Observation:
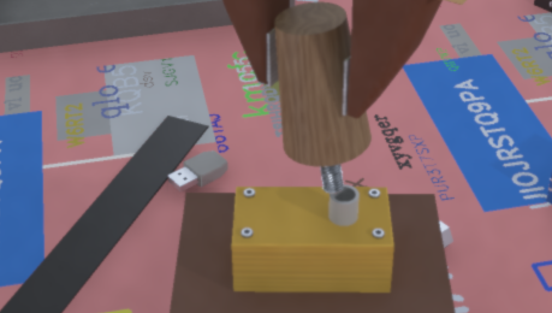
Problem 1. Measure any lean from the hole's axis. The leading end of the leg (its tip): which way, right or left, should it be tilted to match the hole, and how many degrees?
Left, 8°
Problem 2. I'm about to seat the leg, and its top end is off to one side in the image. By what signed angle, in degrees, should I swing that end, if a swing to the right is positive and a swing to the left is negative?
8°
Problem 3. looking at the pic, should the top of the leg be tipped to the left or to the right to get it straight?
right
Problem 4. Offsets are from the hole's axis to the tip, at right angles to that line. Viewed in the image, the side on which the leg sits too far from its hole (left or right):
Left
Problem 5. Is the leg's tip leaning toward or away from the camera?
It's leaning toward the camera.
